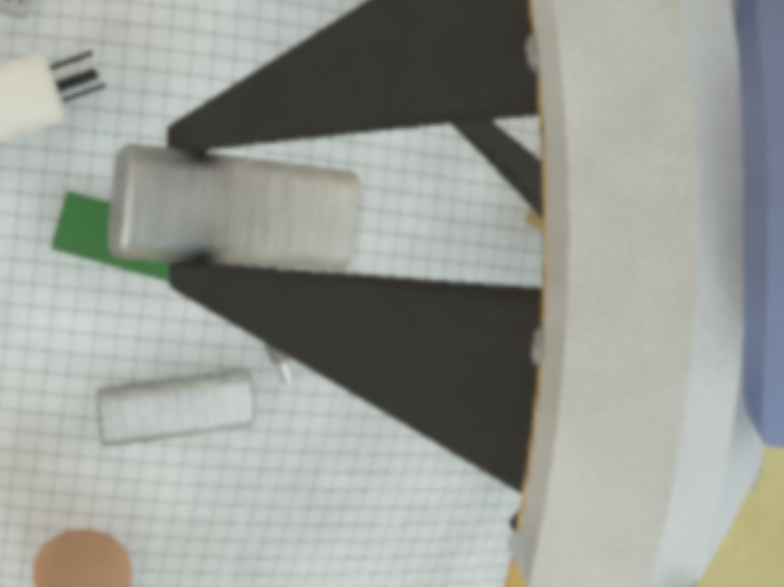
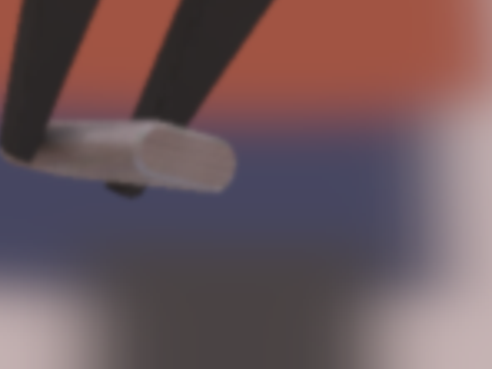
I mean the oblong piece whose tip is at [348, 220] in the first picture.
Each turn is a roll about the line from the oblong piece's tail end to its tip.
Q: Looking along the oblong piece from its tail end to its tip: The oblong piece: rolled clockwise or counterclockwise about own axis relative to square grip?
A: clockwise

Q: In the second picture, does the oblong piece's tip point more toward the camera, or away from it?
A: toward

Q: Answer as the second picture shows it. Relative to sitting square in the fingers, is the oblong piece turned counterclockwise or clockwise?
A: counterclockwise
